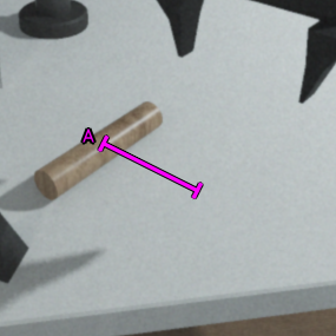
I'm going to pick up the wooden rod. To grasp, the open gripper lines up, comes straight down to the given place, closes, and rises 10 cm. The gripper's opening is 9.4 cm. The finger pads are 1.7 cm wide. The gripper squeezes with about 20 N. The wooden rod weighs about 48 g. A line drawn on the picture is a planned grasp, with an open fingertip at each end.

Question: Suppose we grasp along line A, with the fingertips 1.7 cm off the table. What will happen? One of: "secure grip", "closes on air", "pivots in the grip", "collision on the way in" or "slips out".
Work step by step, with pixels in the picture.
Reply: Open fingertips: (103, 143) and (197, 190)
Way in: a finger hits the wooden rod at (105, 132).
Answer: collision on the way in
